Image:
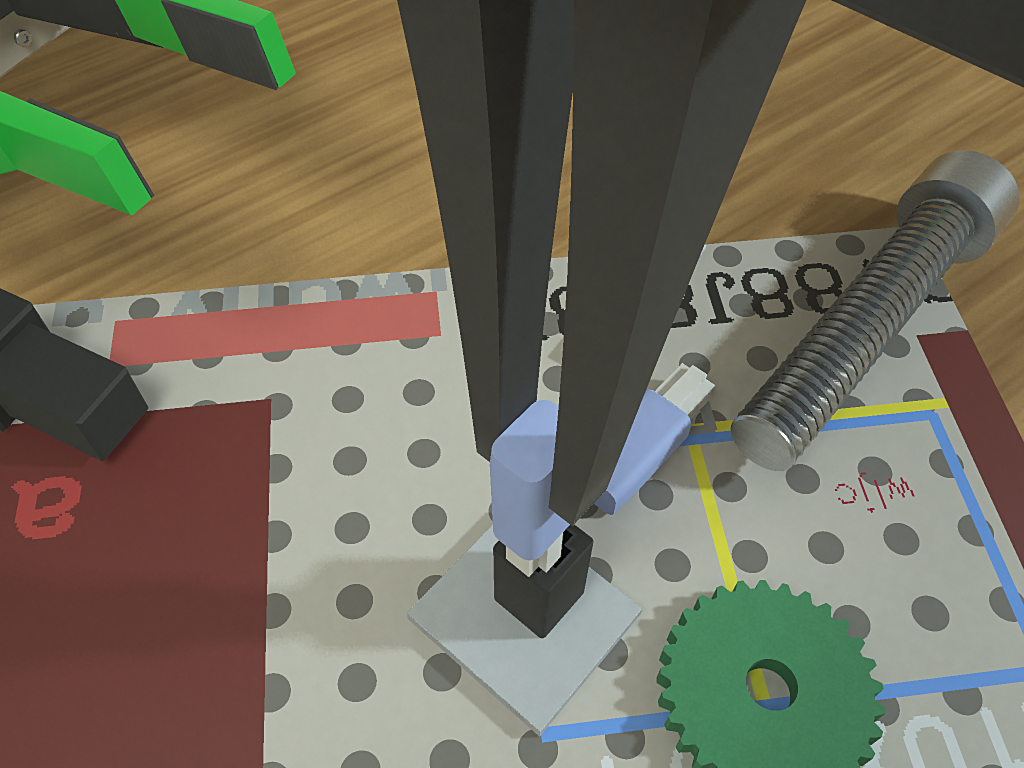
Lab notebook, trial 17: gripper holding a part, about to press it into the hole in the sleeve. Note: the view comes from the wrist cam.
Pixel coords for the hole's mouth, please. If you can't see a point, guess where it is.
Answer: (543, 544)
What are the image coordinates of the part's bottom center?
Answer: (534, 549)
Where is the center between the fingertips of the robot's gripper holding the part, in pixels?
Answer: (540, 475)
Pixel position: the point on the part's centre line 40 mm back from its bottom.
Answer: (537, 463)
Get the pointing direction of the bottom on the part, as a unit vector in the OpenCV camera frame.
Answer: [0.01, 0.55, 0.83]
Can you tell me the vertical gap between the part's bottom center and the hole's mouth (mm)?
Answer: 2.3 mm
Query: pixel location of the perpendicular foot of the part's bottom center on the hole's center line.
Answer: (543, 539)
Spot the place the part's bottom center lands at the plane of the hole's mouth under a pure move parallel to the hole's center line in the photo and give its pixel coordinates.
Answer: (534, 554)
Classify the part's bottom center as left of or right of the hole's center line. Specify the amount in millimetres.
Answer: left, 1.9 mm
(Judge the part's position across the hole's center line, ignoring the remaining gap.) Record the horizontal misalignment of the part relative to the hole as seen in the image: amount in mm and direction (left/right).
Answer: 1.9 mm left
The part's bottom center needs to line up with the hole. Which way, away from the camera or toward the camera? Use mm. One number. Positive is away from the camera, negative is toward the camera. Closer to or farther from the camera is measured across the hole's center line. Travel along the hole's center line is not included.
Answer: 2.7
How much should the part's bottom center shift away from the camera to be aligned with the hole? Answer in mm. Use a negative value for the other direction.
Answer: 2.7
